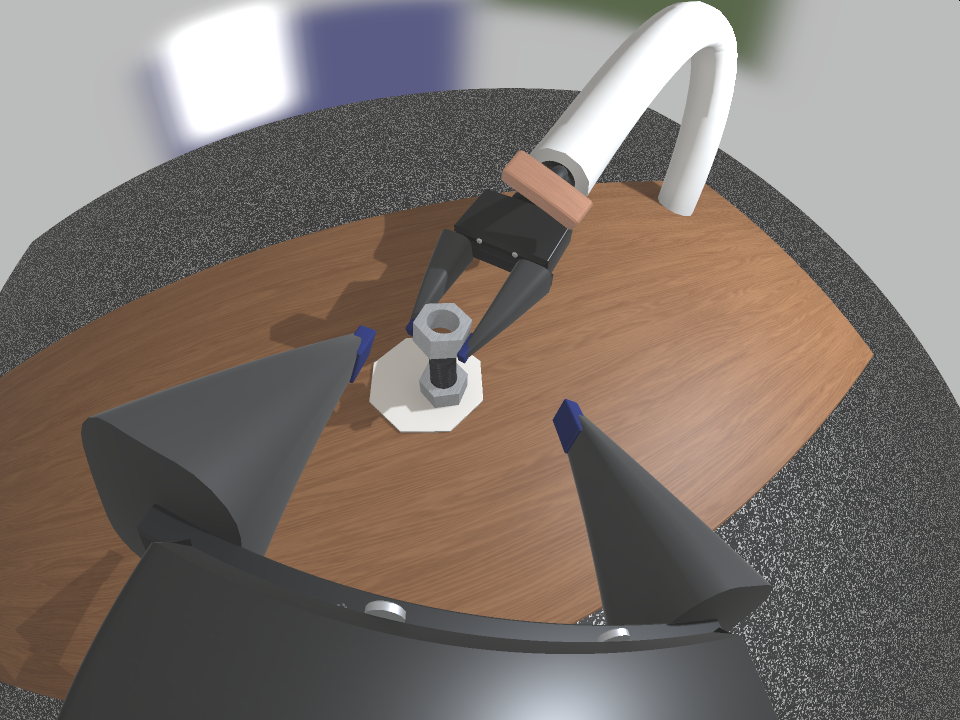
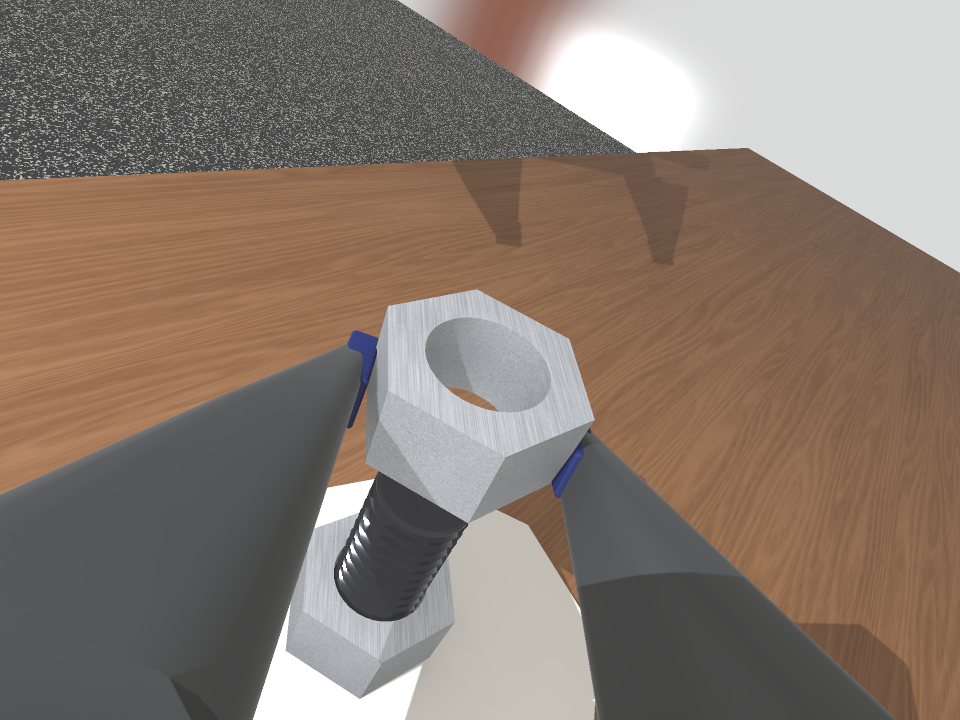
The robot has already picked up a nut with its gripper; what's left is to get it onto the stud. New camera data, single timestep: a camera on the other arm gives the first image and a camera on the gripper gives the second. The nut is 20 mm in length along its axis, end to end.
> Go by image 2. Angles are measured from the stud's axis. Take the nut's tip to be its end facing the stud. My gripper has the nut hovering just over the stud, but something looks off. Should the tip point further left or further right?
Further left.
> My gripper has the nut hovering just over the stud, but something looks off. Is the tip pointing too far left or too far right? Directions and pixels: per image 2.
Too far right.
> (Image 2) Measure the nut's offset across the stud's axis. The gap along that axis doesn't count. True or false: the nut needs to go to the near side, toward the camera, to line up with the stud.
True
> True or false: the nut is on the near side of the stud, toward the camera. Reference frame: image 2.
False
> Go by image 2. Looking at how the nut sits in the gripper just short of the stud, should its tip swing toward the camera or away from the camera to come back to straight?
Its tip should swing 6° toward the camera.
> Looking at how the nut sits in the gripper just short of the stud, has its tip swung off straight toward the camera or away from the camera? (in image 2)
Its tip has swung 6° away from the camera.
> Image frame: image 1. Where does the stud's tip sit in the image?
[442, 353]
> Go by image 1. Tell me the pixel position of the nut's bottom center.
[441, 339]
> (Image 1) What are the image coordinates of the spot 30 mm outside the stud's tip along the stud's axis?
[441, 329]
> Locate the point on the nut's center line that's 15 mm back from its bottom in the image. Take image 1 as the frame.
[442, 326]
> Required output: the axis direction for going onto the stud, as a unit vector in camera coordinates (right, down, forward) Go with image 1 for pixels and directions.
[-0.05, 0.58, 0.81]
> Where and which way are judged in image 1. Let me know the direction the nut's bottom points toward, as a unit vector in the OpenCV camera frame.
[-0.15, 0.61, 0.78]
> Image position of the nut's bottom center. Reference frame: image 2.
[457, 430]
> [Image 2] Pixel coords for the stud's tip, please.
[427, 490]
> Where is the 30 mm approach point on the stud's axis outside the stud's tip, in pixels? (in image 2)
[477, 396]
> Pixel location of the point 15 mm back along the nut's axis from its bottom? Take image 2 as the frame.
[480, 381]
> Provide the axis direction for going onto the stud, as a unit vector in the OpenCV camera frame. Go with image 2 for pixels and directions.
[-0.38, 0.73, 0.57]
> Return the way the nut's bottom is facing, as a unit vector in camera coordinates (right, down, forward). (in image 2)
[-0.31, 0.70, 0.64]
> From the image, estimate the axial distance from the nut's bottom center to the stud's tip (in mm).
19.1 mm
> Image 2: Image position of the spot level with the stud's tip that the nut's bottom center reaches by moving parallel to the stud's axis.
[427, 486]
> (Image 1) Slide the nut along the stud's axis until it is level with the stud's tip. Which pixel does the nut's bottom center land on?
[441, 354]
